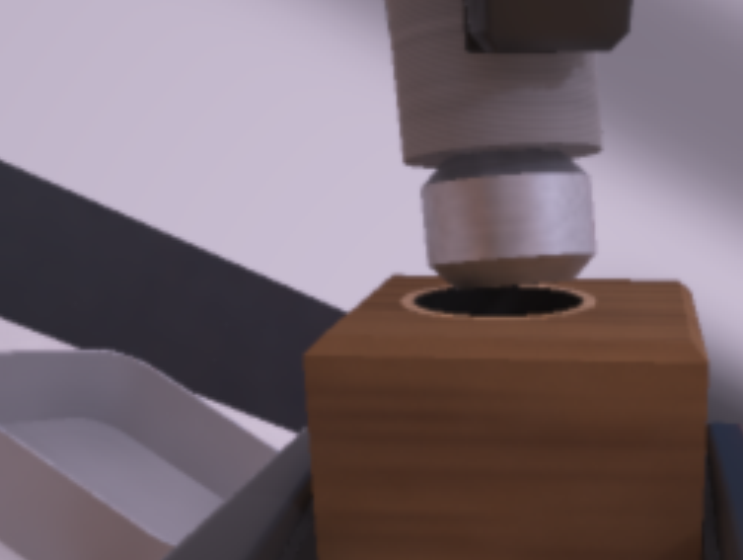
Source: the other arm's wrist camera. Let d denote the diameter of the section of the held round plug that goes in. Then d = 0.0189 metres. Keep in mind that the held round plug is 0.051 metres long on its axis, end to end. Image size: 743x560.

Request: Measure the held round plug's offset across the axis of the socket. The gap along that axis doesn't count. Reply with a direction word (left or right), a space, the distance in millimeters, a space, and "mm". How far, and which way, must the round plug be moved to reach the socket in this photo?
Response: left 2 mm
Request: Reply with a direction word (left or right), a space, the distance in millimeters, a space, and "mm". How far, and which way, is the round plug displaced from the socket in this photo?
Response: right 2 mm
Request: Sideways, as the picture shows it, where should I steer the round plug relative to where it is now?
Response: Further left
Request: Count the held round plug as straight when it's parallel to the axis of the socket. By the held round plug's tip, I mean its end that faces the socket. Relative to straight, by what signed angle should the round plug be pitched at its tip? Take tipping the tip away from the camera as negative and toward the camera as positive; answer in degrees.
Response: -10°
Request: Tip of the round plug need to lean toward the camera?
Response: No
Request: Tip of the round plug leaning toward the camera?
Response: Yes
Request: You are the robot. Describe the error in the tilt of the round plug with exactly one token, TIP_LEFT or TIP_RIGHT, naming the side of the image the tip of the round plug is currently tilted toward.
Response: TIP_RIGHT
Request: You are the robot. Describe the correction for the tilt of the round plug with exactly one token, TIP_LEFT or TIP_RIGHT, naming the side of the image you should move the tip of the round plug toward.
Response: TIP_LEFT
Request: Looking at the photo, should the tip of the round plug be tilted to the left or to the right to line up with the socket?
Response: To the left.
